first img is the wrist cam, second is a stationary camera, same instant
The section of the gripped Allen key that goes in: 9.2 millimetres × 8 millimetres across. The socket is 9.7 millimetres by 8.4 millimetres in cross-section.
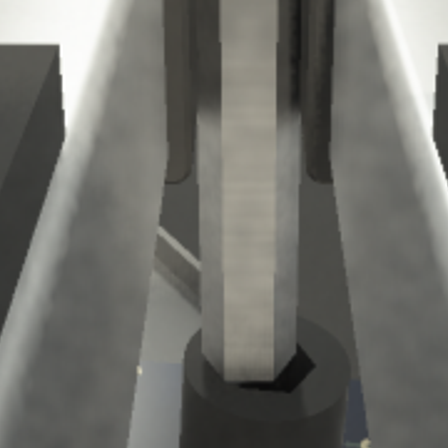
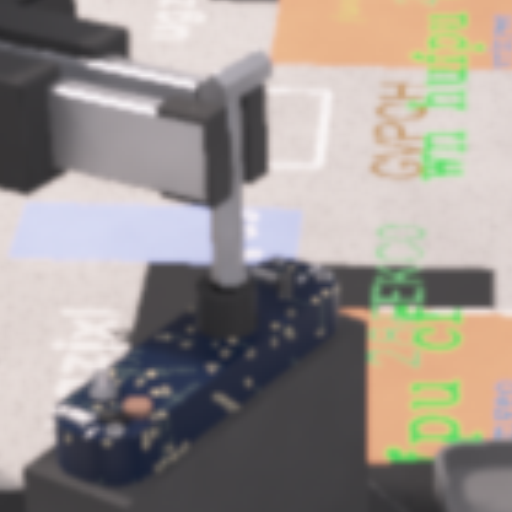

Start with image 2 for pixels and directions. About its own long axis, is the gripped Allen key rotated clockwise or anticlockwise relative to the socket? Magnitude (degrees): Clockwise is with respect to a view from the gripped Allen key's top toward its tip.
Anticlockwise, 4°
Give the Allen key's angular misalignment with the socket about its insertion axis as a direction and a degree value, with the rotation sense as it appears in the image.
anticlockwise 4 deg
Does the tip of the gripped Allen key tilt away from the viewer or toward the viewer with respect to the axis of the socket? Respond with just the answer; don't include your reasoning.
Toward
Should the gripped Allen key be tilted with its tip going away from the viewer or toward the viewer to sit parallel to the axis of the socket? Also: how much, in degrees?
Away, 4°
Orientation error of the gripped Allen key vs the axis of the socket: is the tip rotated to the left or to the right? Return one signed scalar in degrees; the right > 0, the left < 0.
0
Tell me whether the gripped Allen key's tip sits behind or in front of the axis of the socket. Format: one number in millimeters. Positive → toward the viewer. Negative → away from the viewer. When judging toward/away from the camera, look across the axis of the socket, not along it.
-1.5
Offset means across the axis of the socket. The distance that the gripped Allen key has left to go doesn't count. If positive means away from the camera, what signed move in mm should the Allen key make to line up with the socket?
-1.5 mm
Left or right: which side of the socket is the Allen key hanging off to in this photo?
right
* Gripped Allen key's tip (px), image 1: (248, 357)
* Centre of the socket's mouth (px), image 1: (267, 361)
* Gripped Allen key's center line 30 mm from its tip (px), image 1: (248, 81)
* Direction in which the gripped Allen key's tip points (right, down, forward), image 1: [0.00, 0.93, 0.37]
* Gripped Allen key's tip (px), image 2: (229, 281)
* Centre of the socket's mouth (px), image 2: (225, 285)
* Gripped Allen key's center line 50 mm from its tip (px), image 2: (222, 103)
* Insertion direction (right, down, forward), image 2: [-0.02, 0.76, 0.65]
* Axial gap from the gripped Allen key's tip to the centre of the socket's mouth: 0.4 mm
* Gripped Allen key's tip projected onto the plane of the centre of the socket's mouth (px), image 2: (229, 282)
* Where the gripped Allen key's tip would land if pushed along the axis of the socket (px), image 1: (248, 360)
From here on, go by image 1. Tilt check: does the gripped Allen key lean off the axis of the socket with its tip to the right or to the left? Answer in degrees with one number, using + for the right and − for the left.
3
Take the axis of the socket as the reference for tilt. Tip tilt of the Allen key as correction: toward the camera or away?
As correction, the tip should be tilted 2° toward the camera.
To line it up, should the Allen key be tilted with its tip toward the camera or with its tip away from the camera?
Tilt it 2° with its tip toward the camera.
